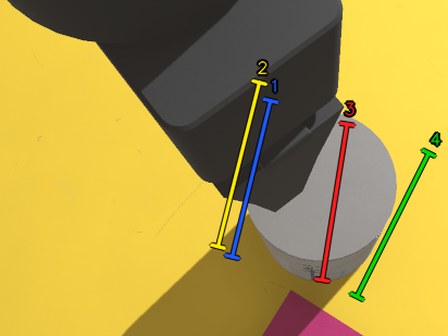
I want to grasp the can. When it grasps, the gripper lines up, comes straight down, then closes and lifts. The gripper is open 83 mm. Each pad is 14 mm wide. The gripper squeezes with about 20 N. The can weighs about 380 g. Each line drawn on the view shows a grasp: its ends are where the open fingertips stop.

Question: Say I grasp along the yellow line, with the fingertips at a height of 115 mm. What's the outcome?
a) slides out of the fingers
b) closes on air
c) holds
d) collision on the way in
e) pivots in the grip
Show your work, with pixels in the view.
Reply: Open fingertips: [218, 246] and [259, 82]
Way in: clear.
Between the pads: nothing. They close 5 mm short of it.
Answer: b
